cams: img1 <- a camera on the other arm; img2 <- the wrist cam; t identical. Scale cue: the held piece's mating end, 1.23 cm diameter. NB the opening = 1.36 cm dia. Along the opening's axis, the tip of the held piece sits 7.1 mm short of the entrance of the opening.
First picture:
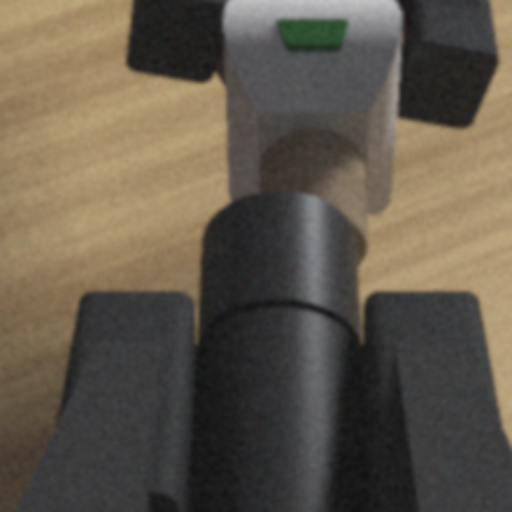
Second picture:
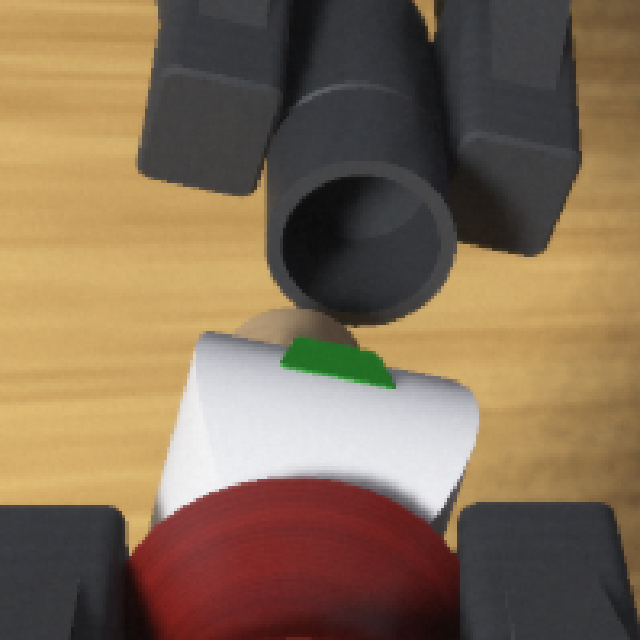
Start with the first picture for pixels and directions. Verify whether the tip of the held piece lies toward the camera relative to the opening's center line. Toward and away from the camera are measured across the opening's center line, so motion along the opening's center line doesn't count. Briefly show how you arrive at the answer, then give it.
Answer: The first picture: tip at (314, 249), opening at (279, 244)
The second picture: tip at (291, 366), opening at (360, 245)
Let g be the gap along the axis, d the offset away from the first picture's camera, and s the offset to the right in the first picture
s ≈ 3.8 mm
In the first picture it looks -0.5 mm out along the axis: 0.75 g - 0.66 d + 0.01 s = -0.5
In the second picture it looks 9.8 mm out along the axis: 0.5 g + 0.82 d - 0.27 s = 9.8
Solving: g = 7.1 mm, d = 8.9 mm
Final answer: no

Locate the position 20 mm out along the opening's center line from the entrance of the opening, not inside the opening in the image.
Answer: (279, 111)

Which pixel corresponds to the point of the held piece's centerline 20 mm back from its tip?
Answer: (311, 122)

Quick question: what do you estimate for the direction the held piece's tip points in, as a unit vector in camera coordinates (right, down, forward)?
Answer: [0.00, 0.60, -0.80]

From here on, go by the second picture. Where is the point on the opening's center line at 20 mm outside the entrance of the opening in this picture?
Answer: (368, 375)

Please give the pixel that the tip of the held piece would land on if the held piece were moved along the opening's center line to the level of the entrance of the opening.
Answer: (291, 321)

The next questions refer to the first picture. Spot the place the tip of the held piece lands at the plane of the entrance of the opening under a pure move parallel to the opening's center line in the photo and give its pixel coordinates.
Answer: (315, 299)

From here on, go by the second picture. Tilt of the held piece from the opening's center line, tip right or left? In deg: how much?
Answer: 0 degrees
